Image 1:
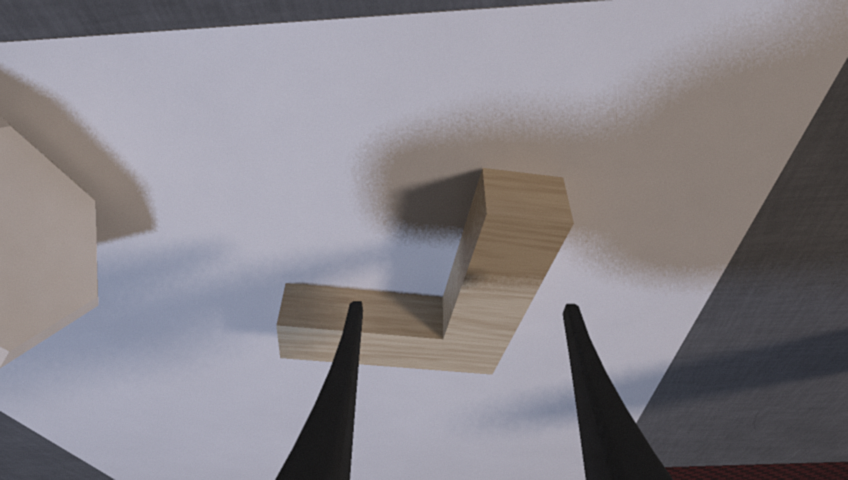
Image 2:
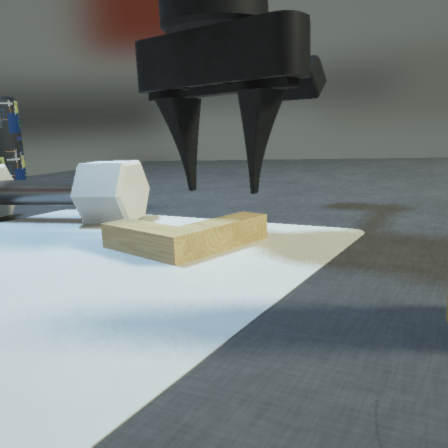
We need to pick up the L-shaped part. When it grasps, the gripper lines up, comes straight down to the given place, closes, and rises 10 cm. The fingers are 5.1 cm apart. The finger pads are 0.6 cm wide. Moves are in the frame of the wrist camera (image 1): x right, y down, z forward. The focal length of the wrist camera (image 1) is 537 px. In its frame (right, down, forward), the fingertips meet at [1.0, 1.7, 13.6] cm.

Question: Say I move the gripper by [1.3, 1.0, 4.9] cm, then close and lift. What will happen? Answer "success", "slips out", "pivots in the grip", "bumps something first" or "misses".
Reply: bumps something first

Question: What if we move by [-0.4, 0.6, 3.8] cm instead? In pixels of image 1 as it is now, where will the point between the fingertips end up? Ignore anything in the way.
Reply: [442, 311]

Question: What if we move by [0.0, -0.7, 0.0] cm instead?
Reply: [463, 279]
